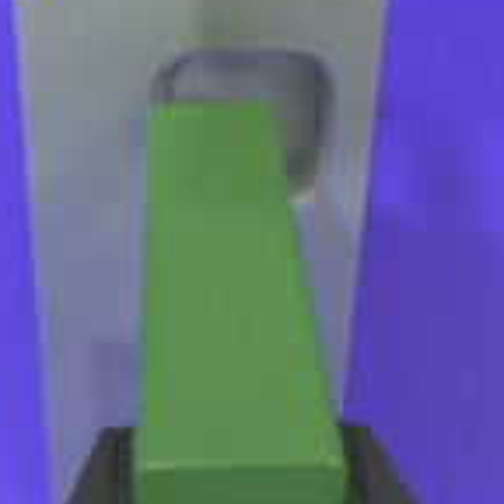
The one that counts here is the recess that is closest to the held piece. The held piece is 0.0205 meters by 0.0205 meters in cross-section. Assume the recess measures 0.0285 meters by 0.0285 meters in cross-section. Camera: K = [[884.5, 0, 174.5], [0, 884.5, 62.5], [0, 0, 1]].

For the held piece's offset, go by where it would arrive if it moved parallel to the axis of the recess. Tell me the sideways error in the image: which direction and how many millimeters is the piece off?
Left, 5.8 mm
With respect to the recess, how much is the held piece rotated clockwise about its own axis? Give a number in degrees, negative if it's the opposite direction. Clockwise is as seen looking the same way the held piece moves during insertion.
-2.1
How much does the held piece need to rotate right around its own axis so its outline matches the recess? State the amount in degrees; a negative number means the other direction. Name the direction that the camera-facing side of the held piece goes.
2.1
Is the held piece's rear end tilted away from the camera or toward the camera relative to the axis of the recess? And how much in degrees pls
away, 2.5 degrees
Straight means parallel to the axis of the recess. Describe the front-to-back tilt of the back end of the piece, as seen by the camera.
Leaning away from the camera
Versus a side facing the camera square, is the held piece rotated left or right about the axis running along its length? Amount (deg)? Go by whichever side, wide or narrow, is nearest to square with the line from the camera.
right, 3.0 degrees
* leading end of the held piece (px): [210, 155]
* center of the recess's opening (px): [242, 133]
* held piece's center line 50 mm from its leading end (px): [228, 384]
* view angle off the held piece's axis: 32.7 degrees
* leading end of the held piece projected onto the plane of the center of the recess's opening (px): [209, 135]
